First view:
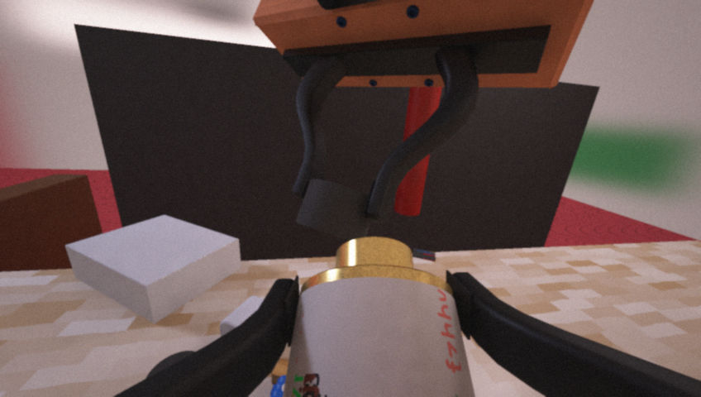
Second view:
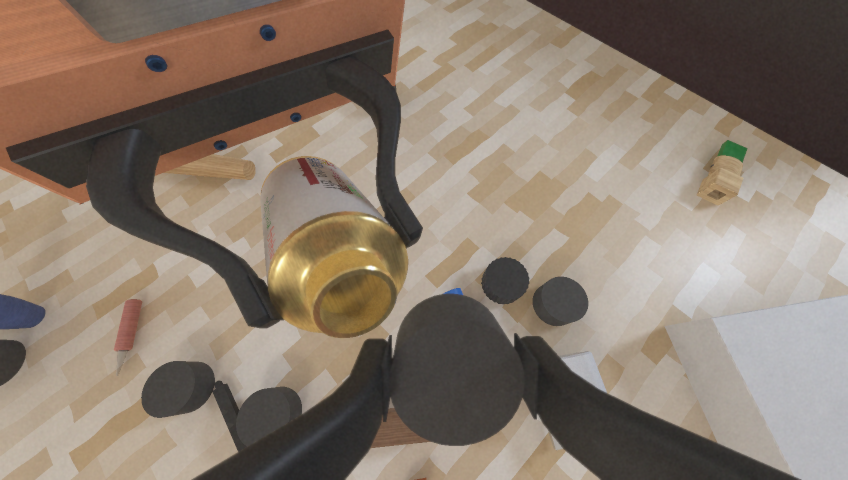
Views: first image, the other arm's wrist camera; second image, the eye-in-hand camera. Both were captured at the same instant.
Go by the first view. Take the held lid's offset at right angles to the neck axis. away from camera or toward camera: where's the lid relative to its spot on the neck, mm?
away from camera, 16.9 mm
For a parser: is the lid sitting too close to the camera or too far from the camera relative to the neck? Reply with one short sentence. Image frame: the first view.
It is too far from the camera.
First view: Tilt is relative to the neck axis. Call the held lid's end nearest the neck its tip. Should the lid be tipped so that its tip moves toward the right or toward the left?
Its tip should move toward the right.
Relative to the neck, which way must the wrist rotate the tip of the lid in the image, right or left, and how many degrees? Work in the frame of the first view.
Right, 15.7 degrees
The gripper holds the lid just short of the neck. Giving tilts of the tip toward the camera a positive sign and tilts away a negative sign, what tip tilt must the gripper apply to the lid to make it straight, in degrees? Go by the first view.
+31.3°
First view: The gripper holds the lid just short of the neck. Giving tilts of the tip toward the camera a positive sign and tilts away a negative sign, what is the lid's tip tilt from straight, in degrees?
-31.3°
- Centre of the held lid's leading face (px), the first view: (329, 233)
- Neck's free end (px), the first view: (373, 255)
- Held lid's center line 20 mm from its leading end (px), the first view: (343, 192)
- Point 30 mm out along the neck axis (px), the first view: (372, 192)
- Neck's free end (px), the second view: (357, 305)
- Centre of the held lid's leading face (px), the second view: (449, 344)
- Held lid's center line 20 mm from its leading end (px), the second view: (456, 382)
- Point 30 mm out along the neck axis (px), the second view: (393, 384)
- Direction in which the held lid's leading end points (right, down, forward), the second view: [0.00, -0.11, 0.99]
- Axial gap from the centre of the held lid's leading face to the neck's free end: 18.2 mm
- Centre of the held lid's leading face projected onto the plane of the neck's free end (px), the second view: (423, 308)
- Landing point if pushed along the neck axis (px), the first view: (325, 271)
